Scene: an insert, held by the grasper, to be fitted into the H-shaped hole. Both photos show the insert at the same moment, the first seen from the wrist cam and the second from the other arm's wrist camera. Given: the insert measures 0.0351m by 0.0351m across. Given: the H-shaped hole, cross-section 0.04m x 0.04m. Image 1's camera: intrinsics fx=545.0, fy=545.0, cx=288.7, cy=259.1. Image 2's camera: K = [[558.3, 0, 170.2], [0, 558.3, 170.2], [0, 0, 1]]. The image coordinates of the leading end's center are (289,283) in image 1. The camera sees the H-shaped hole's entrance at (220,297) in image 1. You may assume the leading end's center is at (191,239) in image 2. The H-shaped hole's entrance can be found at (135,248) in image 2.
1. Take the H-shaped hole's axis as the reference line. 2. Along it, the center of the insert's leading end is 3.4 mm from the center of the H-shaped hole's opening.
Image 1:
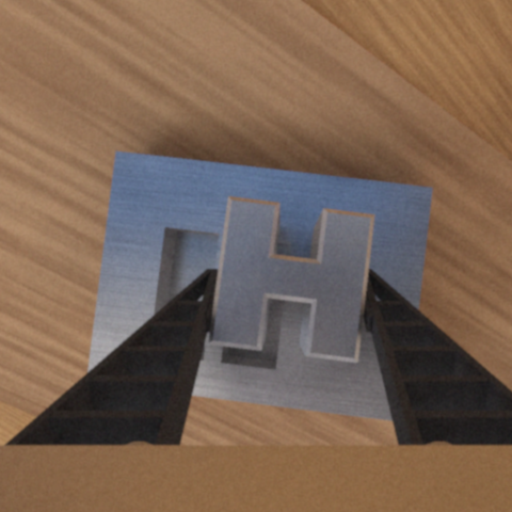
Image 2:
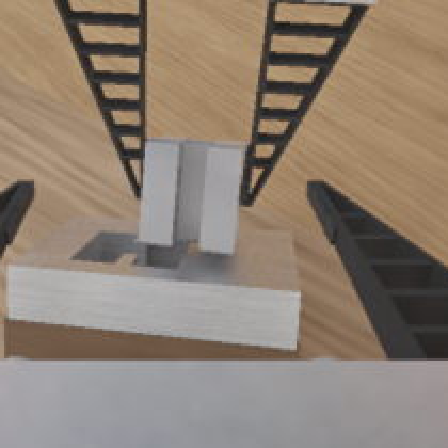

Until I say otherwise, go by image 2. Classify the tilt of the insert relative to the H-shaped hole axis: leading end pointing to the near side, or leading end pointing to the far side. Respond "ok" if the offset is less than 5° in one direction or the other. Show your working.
If it were straight, the insert would be seen about 74° from end-on
It's seen about 76° from end-on
Its rear end leans 76 - 74 = 2° to the far side, so its leading end points to the near side
Answer: ok

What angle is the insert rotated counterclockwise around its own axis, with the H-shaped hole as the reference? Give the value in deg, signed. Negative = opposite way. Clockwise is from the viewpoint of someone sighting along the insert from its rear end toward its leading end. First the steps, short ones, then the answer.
Across its leading end, its midline runs from (150,234) to (232,243)
Matched to the H-shaped hole, that would run from (150,234) to (232,243)
So it's rolled about 0°
Answer: 0

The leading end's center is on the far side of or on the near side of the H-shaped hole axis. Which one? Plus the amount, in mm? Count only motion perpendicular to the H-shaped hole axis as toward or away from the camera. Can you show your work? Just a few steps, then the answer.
Leading end at (191,239), H-shaped hole at (135,248)
Gap along the axis ≈ 3.4 mm
Pushed straight in, it lands at (191,247)
Its miss has a component of 2.5 px to the far side
Scale that way ≈ 0.77 px/mm
Offset = 2.5 / 0.77 = 3.2 mm
Answer: 3.2 mm to the far side

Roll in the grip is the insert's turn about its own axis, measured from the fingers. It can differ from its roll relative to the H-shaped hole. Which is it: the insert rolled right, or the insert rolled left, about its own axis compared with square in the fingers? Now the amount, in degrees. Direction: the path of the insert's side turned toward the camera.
7° left

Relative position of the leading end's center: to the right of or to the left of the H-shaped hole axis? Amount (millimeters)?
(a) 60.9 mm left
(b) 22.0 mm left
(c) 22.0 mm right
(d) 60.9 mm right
c

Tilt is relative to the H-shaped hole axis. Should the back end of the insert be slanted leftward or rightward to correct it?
It should be slanted leftward.
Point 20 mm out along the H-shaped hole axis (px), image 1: (208,301)
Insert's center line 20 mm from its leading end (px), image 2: (195,189)
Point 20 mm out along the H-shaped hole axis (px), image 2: (136,198)
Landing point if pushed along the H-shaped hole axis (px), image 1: (289,283)
